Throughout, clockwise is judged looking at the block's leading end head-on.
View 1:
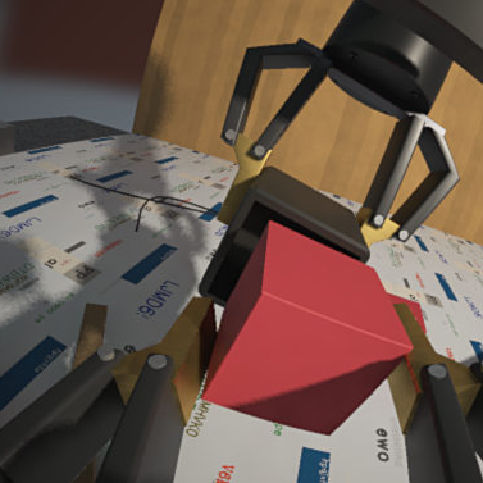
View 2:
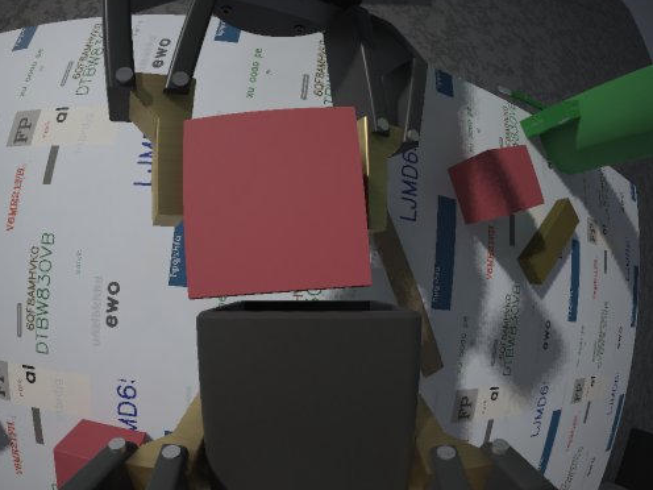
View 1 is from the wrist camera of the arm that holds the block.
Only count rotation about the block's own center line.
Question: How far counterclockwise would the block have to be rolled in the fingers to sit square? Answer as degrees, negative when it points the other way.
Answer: -26.1
